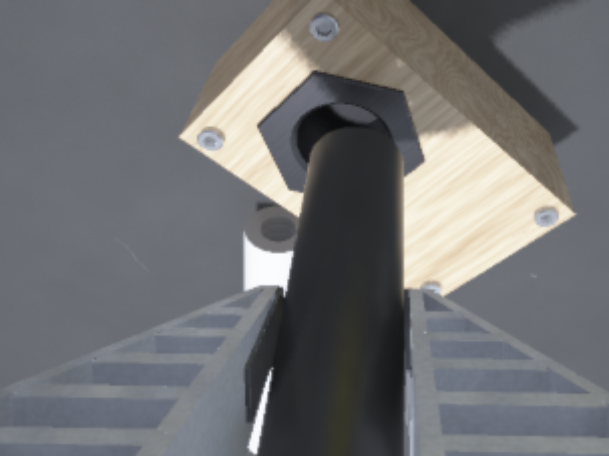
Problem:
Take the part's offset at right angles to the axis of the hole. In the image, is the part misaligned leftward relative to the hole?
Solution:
No
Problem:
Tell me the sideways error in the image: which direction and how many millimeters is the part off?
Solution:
Right, 3.6 mm
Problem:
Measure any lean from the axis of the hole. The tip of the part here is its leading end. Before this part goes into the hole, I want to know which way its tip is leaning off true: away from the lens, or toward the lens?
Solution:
Toward the lens
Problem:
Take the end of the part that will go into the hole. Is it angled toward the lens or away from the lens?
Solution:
Toward the lens
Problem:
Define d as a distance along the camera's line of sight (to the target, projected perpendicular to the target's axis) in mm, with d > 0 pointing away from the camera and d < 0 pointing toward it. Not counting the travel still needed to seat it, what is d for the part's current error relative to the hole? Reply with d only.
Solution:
-9.5
